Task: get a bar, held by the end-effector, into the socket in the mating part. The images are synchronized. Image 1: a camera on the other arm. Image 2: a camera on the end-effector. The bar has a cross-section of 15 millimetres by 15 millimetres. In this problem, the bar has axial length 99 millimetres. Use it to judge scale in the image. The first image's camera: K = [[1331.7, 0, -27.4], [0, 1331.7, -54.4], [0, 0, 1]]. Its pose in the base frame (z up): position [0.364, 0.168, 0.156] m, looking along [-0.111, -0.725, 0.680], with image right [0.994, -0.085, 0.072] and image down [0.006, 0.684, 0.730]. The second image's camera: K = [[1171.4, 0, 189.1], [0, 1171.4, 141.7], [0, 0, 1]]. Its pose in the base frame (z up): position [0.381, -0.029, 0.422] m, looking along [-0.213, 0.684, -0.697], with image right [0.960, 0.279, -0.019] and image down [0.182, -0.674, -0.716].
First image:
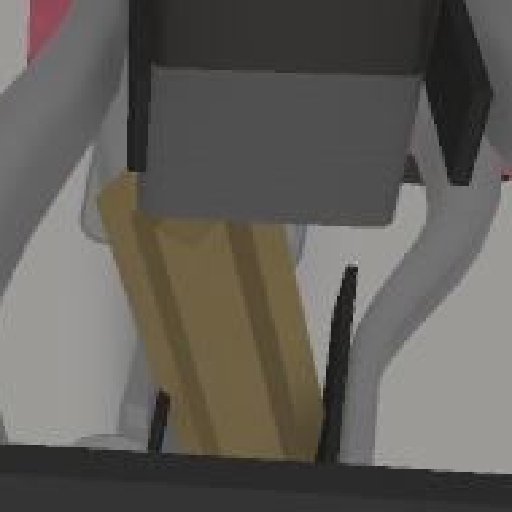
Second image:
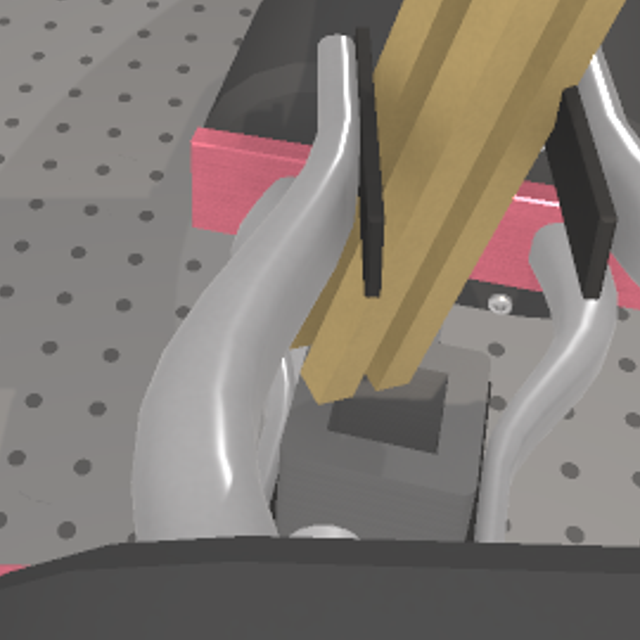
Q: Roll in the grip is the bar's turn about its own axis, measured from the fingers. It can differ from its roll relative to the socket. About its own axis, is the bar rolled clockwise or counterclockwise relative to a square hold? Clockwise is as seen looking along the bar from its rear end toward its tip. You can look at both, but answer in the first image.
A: Counterclockwise
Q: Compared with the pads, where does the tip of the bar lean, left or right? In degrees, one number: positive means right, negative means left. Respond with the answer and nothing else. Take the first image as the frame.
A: -17
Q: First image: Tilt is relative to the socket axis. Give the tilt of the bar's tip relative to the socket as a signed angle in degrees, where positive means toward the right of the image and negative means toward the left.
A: -14°
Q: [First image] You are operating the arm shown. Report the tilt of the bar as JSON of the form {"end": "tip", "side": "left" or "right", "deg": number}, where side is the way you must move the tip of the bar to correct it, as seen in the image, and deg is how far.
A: {"end": "tip", "side": "right", "deg": 14}
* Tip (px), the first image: (182, 181)
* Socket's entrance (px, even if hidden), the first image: (256, 134)
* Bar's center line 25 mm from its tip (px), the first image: (218, 317)
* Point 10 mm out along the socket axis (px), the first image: (248, 196)
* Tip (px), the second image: (338, 351)
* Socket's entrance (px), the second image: (389, 401)
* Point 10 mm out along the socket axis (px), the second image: (396, 352)
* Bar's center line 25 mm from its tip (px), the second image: (398, 229)
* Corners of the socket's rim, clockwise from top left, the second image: (345, 352), (448, 373), (436, 454), (326, 430)
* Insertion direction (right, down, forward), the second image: [0.01, 0.80, 0.59]
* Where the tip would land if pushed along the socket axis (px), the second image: (334, 390)
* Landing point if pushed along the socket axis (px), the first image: (186, 130)
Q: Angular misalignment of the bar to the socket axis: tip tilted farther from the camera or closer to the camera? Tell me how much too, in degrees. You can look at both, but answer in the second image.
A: 1° farther
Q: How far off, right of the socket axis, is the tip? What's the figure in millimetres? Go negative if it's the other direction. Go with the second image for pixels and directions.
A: -7.9
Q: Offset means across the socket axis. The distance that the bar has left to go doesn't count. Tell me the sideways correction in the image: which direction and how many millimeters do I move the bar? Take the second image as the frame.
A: Right, 7.9 mm
